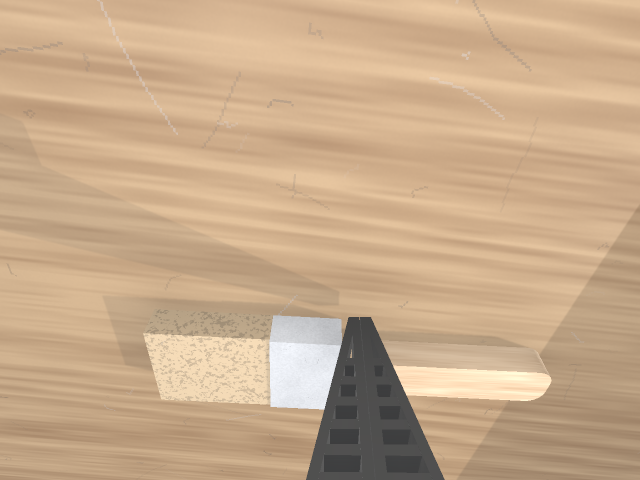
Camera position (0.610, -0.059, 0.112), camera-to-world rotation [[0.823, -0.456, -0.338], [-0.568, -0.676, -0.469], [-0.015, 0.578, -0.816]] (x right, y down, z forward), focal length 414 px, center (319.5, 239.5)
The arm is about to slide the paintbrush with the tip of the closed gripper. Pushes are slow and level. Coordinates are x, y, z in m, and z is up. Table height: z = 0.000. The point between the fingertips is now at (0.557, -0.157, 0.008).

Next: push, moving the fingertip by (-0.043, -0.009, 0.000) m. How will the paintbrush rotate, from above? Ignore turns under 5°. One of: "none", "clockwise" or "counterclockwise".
counterclockwise
